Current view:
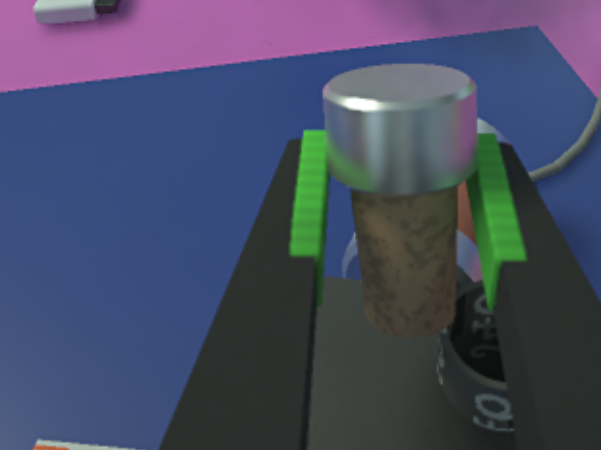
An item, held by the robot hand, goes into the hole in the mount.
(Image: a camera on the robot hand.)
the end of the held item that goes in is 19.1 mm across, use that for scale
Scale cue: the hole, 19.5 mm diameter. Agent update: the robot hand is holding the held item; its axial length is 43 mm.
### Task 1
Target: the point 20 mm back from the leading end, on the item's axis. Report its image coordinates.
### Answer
(404, 206)

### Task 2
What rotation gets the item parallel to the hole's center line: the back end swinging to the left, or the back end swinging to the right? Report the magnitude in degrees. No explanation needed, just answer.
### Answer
6 deg right

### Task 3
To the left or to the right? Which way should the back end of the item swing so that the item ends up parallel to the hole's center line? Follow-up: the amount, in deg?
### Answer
6 deg right

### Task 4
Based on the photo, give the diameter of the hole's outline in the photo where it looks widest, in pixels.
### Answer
112

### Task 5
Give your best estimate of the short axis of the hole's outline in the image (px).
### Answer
91

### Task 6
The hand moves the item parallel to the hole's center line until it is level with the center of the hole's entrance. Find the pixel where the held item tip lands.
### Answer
(409, 326)

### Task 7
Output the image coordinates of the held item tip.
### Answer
(410, 309)

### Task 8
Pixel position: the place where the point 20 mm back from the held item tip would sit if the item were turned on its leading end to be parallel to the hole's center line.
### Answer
(411, 232)

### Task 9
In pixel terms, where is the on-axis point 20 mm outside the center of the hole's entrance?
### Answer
(509, 256)

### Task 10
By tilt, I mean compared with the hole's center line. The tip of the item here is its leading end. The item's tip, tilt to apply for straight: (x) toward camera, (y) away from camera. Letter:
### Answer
y

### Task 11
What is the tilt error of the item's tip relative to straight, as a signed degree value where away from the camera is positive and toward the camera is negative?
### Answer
-20°

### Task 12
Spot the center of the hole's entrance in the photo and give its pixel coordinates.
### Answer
(500, 330)

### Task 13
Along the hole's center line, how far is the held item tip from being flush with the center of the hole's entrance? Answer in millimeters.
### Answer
5.0 mm

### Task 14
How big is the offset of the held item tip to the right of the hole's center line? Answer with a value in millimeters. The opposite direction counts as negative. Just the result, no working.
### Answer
-16.6

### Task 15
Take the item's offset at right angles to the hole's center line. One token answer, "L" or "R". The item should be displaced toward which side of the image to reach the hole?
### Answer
R

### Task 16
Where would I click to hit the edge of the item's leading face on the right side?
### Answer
(455, 312)
